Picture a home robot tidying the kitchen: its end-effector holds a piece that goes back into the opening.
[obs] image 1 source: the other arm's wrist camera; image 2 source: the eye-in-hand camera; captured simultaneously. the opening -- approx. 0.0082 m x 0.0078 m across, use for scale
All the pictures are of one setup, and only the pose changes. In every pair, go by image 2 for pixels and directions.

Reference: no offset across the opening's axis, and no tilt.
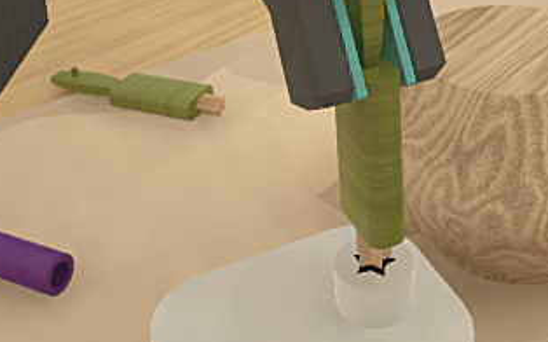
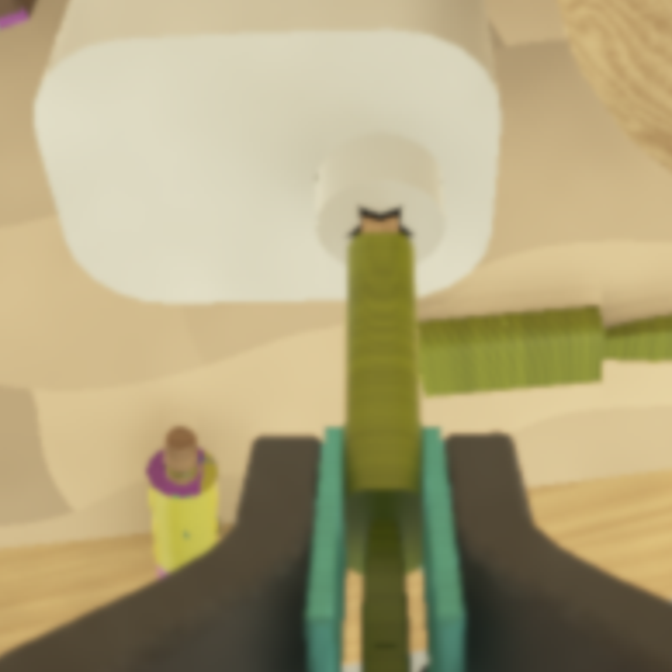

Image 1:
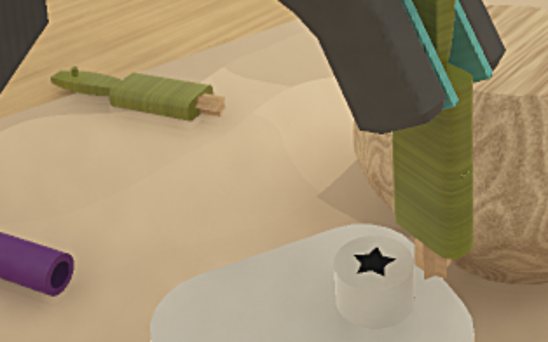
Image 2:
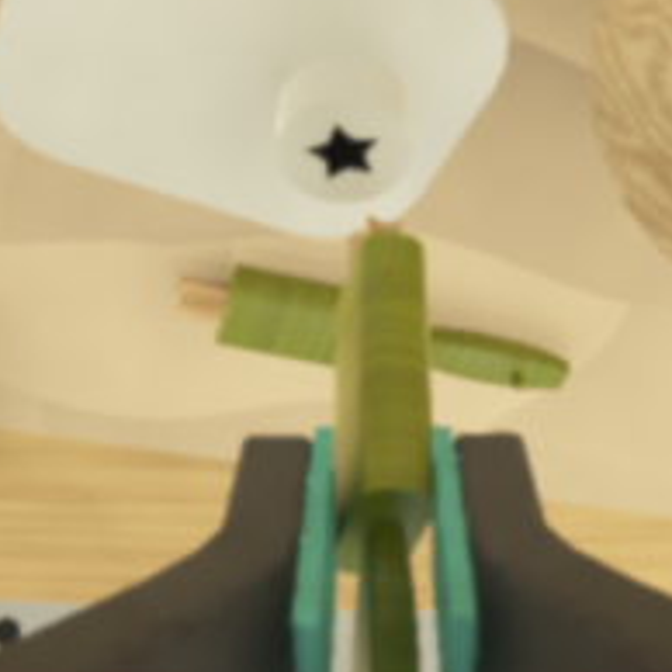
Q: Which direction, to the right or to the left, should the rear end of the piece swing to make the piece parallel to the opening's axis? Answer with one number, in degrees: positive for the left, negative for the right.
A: 0

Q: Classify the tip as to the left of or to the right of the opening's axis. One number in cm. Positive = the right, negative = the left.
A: 0.38

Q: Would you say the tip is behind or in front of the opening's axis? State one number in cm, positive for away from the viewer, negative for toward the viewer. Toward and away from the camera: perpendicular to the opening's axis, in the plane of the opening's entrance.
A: 1.07

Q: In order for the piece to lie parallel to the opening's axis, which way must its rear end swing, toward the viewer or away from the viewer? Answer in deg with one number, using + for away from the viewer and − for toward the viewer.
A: 0

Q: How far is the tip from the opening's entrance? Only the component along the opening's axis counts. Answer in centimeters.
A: 0.13 cm

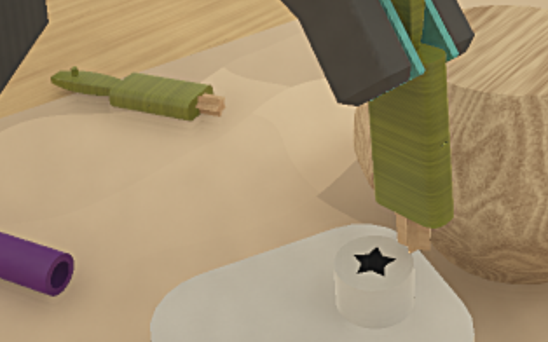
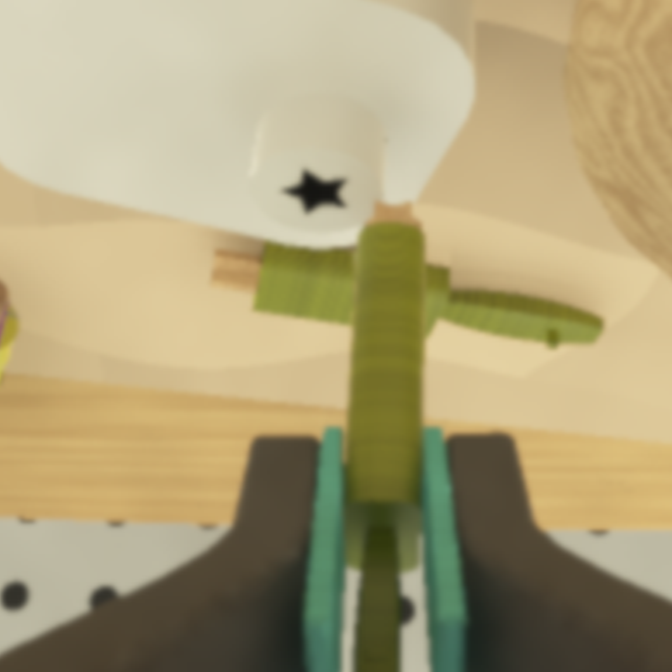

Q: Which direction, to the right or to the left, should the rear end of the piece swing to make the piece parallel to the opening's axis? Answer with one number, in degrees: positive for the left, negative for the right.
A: 0

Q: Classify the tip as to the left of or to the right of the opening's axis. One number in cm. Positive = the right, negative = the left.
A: 0.86

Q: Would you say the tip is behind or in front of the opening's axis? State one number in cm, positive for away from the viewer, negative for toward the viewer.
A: 0.25

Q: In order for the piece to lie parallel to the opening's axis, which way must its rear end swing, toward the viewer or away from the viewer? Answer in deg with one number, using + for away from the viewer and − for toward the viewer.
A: 3

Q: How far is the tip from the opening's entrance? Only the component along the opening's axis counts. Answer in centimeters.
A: 0.06 cm
